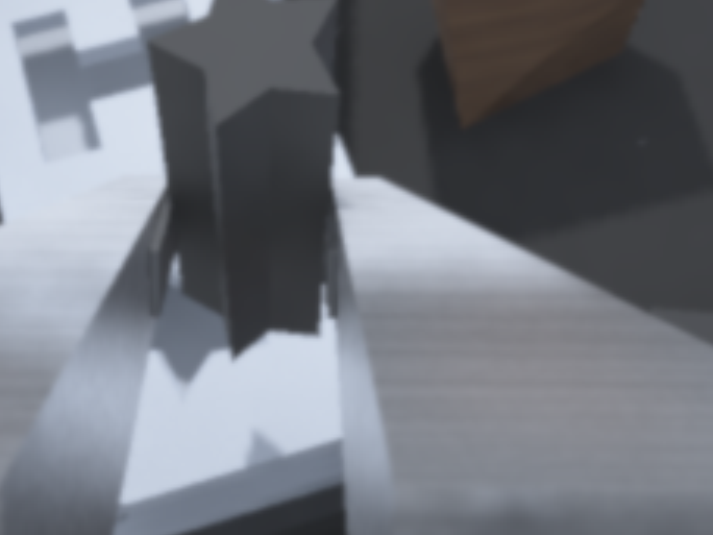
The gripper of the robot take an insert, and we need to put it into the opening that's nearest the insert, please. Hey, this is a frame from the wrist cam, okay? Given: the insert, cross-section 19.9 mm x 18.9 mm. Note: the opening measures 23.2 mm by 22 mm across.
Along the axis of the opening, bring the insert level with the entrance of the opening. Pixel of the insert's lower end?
(266, 368)

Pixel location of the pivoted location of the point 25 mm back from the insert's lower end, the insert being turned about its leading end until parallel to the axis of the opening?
(247, 204)

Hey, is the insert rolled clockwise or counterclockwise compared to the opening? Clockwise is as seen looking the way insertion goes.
clockwise

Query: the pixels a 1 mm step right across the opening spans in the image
6.3

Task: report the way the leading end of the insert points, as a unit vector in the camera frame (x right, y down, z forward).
[-0.01, 0.52, 0.85]

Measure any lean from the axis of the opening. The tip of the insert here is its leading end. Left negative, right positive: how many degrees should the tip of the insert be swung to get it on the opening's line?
2°

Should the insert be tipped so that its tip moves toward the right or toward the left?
Its tip should move toward the right.

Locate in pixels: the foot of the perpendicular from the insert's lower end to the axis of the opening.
(169, 240)

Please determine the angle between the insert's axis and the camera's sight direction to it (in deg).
26

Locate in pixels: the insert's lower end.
(258, 295)

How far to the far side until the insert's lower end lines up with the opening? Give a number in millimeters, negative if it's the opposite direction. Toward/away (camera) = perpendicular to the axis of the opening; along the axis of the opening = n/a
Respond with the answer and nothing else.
10.9

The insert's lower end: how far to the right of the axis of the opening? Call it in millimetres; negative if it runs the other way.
10.7

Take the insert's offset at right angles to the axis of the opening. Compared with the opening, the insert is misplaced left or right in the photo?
Right

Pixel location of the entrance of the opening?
(187, 318)
